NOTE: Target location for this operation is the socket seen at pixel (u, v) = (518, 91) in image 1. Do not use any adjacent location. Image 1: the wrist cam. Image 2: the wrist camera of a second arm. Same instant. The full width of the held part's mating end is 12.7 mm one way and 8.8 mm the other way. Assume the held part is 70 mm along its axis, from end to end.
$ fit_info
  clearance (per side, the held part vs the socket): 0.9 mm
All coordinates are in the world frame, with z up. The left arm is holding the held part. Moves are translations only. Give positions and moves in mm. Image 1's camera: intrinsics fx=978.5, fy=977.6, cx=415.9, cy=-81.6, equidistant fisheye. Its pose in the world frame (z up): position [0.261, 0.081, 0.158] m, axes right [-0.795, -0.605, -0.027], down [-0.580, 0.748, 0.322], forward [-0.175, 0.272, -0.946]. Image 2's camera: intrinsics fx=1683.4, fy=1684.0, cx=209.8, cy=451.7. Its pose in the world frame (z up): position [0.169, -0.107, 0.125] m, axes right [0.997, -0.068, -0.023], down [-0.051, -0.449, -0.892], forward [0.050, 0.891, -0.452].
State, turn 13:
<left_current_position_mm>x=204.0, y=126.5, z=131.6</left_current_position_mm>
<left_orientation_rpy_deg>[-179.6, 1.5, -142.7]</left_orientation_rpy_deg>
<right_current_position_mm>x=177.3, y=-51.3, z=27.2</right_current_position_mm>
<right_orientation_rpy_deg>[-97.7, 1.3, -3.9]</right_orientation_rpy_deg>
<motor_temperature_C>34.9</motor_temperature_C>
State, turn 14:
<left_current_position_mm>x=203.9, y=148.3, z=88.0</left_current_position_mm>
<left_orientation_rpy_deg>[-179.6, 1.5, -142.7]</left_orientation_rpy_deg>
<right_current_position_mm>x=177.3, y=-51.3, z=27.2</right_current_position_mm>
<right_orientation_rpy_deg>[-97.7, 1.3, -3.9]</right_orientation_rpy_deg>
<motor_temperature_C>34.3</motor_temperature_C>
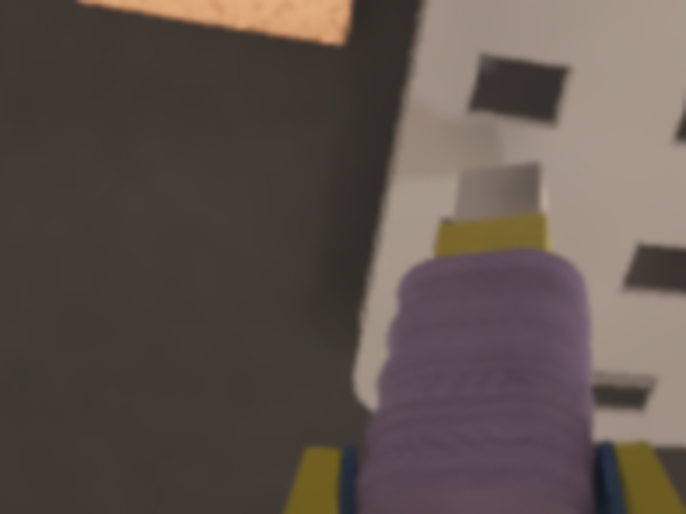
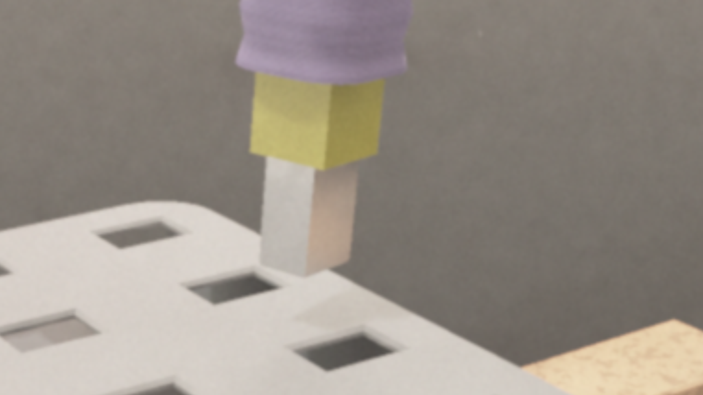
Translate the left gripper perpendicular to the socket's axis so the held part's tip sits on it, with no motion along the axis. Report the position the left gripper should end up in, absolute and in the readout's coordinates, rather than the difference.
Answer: x=209.3, y=137.5, z=88.0
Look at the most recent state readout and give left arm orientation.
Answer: [-179.6, 1.5, -142.7]
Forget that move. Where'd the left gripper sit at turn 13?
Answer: x=204.0, y=126.5, z=131.6
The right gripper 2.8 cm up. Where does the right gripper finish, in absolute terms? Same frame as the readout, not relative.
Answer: x=177.3, y=-51.3, z=55.2
